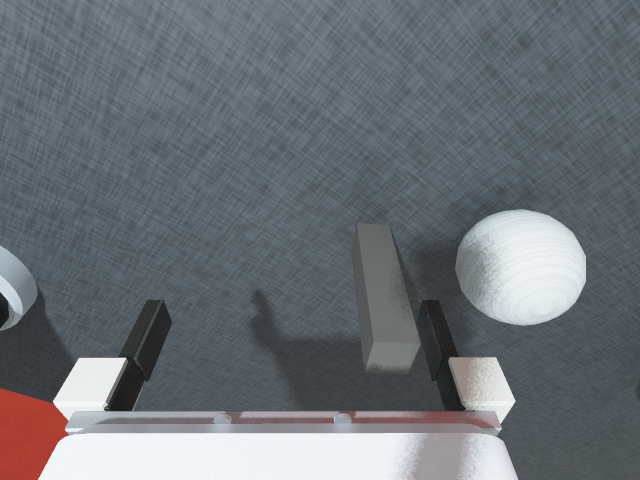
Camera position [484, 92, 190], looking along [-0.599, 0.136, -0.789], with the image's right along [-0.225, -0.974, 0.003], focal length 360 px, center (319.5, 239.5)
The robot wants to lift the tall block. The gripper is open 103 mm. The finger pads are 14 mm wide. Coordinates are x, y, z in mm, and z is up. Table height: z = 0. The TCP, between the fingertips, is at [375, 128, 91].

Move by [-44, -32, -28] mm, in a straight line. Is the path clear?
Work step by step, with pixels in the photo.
Path of the gripper's tip: [293, 311] to [376, 315]
Height above the table: 91 mm to 64 mm
Nothing is in the way.
Answer: Yes

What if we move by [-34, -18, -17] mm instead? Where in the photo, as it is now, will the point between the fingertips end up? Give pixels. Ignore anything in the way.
[349, 323]

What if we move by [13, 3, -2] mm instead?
[277, 288]
